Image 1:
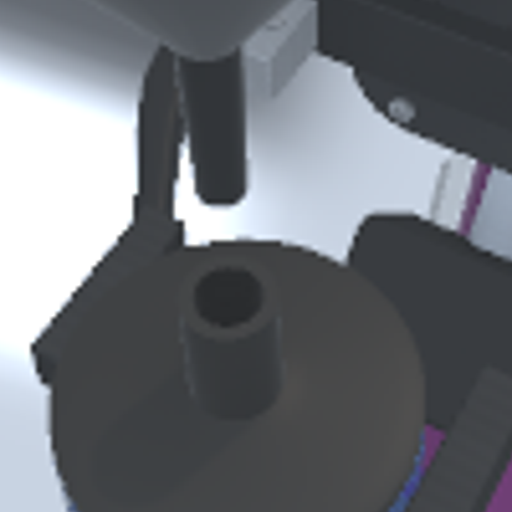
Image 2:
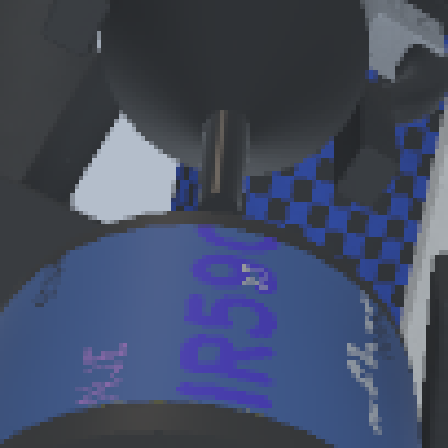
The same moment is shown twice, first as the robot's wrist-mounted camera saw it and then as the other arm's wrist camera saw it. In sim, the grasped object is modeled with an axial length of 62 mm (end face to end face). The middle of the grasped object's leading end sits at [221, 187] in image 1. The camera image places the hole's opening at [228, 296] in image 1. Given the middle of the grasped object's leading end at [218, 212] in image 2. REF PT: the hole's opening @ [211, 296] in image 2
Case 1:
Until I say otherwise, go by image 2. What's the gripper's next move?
It's lined up and straight, so push it straight in.
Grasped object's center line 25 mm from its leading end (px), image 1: [206, 29]
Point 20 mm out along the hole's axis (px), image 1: [218, 191]
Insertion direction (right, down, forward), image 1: [0.02, 0.76, 0.65]
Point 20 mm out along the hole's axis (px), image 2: [220, 216]
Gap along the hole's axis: 20.5 mm
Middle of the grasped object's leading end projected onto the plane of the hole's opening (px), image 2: [209, 294]
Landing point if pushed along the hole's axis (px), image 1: [231, 295]

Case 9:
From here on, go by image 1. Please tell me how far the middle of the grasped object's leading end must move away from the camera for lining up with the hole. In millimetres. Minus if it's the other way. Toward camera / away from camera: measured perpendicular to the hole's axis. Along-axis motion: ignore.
-0.1
